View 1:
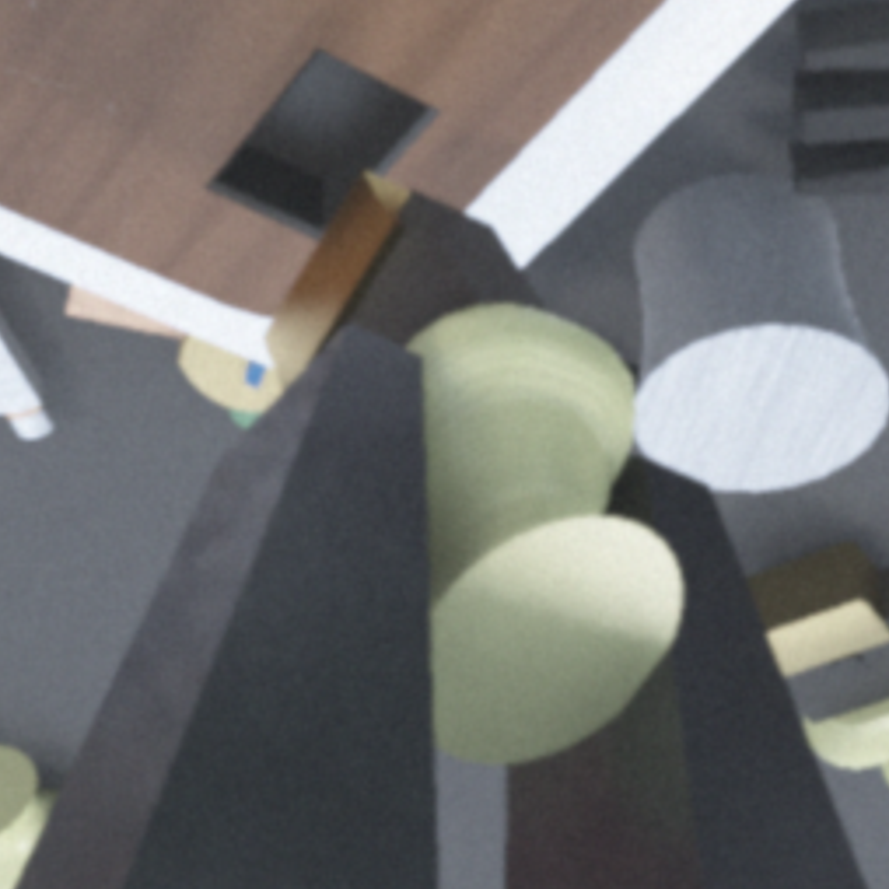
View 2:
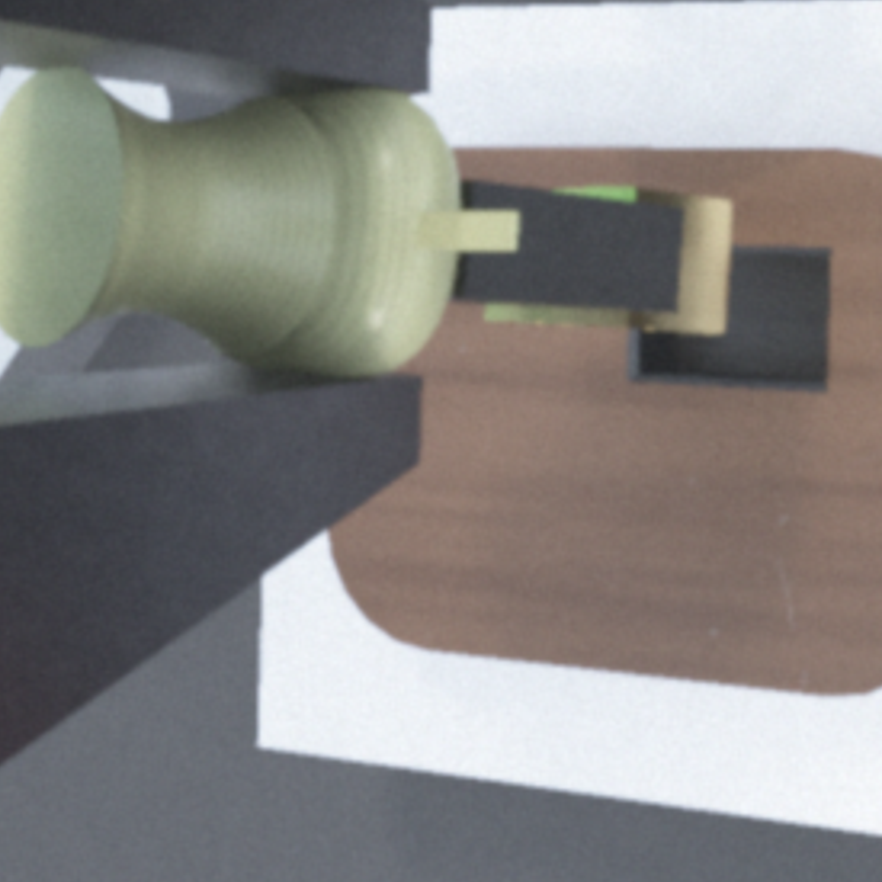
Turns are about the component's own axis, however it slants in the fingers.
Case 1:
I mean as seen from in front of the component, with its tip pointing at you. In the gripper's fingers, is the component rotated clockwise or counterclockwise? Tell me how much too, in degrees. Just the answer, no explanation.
clockwise, 1°
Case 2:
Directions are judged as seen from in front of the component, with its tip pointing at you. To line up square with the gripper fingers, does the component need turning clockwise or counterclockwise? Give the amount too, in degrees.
counterclockwise, 1°
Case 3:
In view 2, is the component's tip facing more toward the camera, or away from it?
away
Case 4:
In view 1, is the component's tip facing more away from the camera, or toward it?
away
